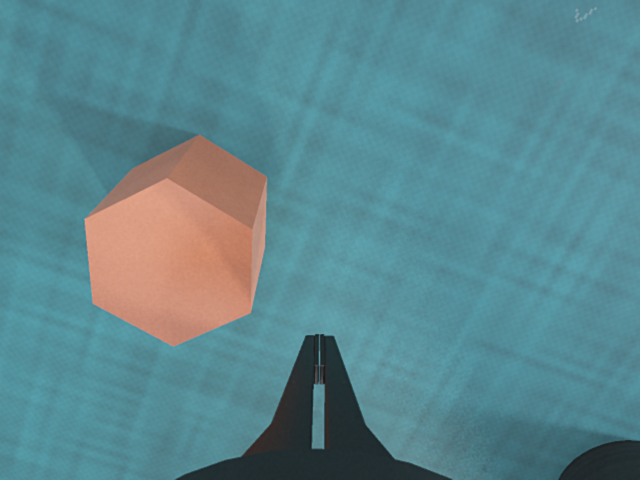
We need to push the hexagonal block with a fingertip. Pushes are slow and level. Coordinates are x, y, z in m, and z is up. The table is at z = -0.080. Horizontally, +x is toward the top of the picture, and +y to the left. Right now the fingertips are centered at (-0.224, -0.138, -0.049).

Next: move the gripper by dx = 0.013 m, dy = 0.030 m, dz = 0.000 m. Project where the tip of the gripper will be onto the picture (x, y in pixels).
(210, 301)

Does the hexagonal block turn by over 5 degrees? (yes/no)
yes
